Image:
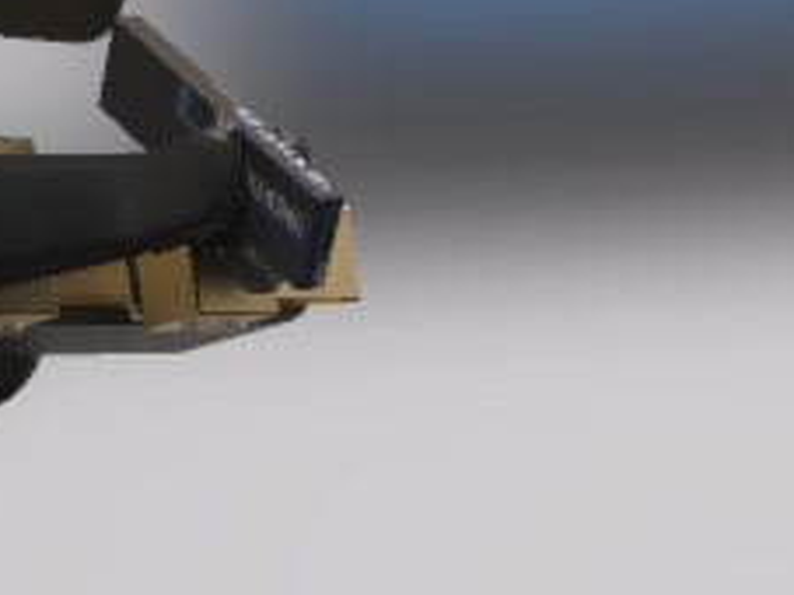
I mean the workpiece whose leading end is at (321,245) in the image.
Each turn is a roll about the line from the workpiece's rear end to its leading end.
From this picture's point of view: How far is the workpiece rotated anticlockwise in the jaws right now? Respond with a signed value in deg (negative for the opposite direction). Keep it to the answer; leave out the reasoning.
6

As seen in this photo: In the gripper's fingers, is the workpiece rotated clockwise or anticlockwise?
Anticlockwise
